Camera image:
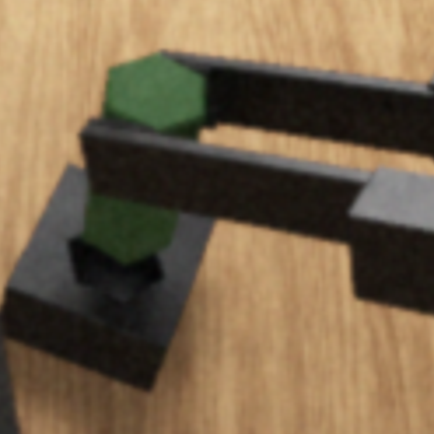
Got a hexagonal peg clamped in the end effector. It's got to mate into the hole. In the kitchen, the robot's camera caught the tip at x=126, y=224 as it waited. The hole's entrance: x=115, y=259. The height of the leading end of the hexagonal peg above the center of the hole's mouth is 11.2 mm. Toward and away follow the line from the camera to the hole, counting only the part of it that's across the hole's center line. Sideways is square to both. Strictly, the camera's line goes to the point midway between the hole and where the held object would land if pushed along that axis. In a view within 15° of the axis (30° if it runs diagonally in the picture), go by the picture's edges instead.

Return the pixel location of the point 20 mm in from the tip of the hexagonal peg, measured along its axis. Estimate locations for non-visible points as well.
x=139, y=168

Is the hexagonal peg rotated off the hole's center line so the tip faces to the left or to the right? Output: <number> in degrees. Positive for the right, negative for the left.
2

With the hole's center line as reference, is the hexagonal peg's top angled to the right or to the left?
Left

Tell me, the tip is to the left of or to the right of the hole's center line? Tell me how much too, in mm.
0.2 mm right

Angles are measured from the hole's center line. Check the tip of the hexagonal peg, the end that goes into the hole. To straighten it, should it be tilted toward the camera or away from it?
Toward the camera

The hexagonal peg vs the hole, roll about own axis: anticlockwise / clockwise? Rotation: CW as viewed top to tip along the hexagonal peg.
Clockwise

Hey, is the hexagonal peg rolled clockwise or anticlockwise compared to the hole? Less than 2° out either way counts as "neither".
Clockwise

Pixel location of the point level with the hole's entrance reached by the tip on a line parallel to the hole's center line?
x=117, y=256

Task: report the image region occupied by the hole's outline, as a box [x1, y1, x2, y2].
[68, 221, 163, 298]

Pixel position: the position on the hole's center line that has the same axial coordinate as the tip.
x=125, y=227
